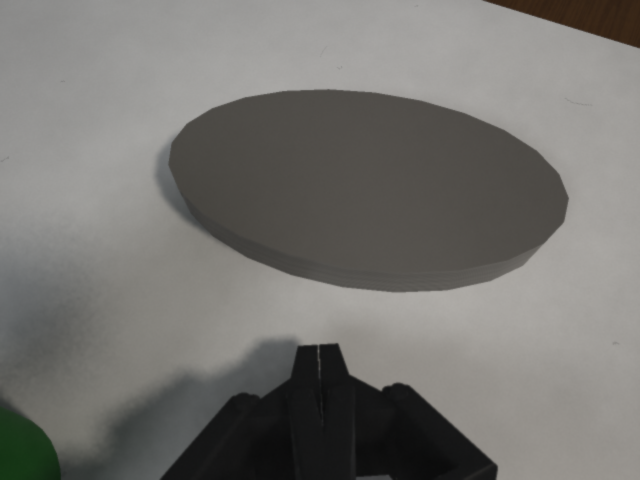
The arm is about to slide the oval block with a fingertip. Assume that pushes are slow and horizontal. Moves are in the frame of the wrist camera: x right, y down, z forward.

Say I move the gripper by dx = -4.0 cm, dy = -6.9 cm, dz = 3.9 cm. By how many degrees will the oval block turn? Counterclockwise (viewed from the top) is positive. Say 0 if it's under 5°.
-21
